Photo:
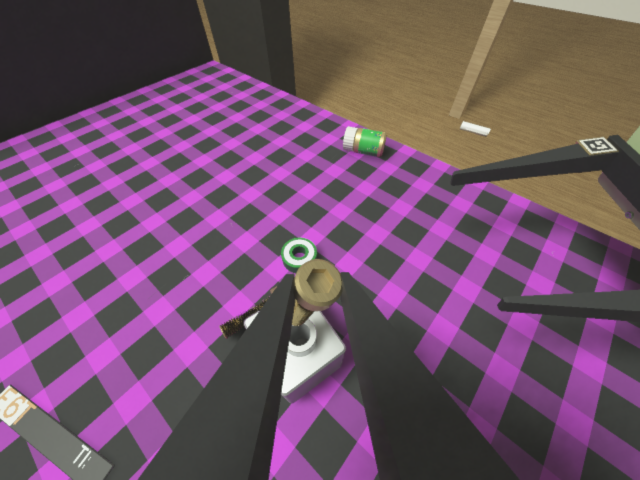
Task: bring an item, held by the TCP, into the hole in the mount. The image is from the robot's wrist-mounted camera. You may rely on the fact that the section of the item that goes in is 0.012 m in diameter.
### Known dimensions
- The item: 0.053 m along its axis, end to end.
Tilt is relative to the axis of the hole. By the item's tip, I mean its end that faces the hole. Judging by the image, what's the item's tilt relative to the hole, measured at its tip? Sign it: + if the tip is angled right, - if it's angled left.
-12°
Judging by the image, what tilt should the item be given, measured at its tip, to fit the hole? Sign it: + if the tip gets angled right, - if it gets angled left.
12°
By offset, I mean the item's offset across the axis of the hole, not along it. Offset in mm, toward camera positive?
-4.7 mm
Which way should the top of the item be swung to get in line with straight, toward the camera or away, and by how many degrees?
Away from the camera, 10°
